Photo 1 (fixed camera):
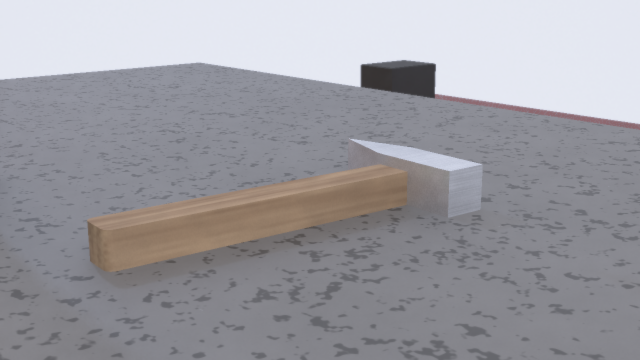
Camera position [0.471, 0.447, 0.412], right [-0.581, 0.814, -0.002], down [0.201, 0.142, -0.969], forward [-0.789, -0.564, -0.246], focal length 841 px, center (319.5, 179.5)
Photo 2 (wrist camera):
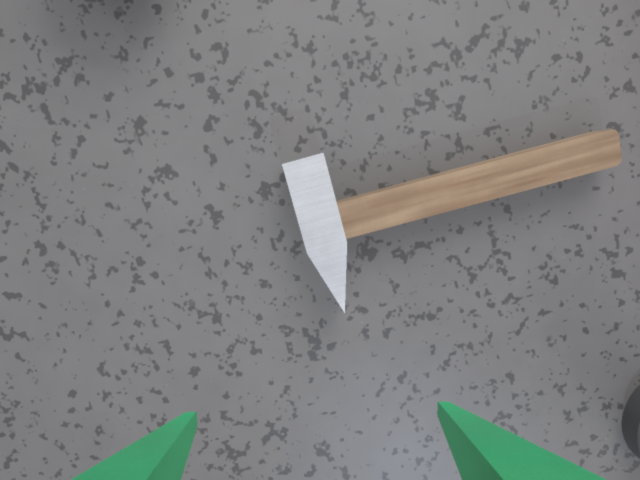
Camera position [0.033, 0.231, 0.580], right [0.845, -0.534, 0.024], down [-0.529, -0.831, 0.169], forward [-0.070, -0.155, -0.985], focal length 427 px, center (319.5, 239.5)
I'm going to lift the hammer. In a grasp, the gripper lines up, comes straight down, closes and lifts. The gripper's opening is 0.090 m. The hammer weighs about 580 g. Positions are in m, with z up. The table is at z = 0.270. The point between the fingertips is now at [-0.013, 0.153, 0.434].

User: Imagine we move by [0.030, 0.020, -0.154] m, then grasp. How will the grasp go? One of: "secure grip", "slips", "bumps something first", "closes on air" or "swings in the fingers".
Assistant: secure grip

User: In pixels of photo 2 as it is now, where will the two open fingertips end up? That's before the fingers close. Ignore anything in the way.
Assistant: [270, 250] and [395, 246]

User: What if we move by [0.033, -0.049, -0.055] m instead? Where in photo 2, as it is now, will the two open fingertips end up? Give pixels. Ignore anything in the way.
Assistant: [333, 396] and [506, 389]

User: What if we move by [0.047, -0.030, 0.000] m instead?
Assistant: [346, 417] and [583, 407]

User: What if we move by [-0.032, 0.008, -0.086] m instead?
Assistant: [182, 347] and [338, 341]

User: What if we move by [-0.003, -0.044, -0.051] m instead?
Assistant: [268, 429] and [444, 422]
